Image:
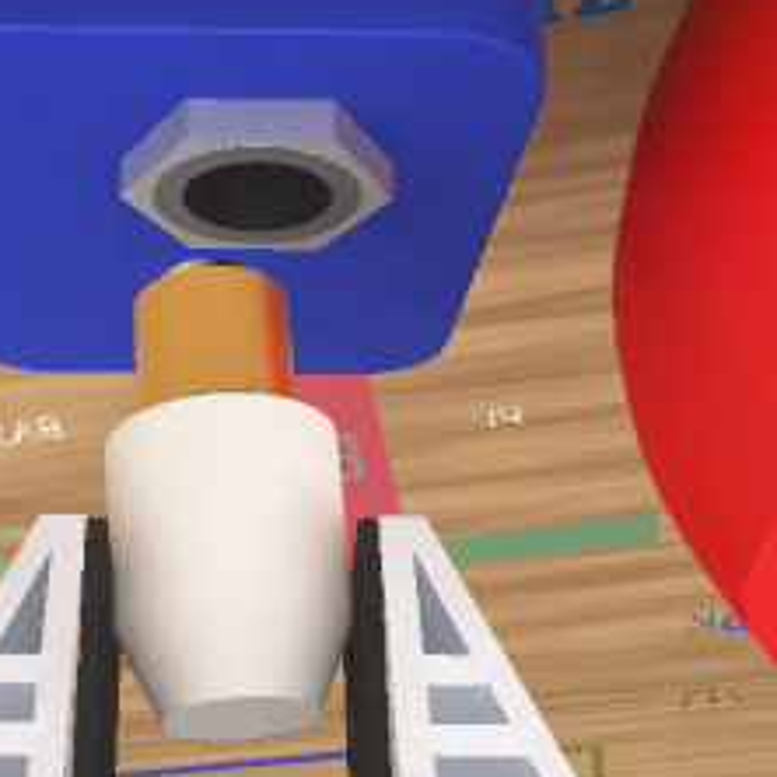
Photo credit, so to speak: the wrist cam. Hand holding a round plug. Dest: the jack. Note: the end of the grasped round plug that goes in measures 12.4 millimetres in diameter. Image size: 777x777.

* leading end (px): (208, 288)
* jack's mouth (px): (257, 197)
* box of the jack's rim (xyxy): [182, 161, 332, 231]
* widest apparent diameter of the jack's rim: 150 px
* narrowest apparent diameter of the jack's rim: 70 px
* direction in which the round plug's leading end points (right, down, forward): [-0.07, -0.95, 0.29]
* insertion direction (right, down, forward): [0.00, -0.99, 0.16]
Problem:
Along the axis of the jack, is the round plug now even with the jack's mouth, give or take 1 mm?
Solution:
no
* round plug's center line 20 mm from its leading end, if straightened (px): (207, 531)
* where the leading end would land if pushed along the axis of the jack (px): (209, 153)
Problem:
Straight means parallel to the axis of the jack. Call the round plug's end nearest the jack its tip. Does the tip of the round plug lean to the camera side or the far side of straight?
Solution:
It leans to the far side, by 8°.
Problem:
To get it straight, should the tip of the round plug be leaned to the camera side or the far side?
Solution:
Lean it 8° to the camera side.
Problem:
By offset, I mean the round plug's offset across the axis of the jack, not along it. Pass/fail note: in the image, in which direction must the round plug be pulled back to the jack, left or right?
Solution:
Right
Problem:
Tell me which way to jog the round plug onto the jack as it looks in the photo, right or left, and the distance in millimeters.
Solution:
Right, 4.0 millimeters
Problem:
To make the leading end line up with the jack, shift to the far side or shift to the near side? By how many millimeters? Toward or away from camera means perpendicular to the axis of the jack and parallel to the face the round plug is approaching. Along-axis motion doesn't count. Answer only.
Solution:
7.7 mm to the far side
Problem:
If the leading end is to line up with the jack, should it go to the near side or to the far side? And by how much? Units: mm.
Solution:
7.7 mm to the far side
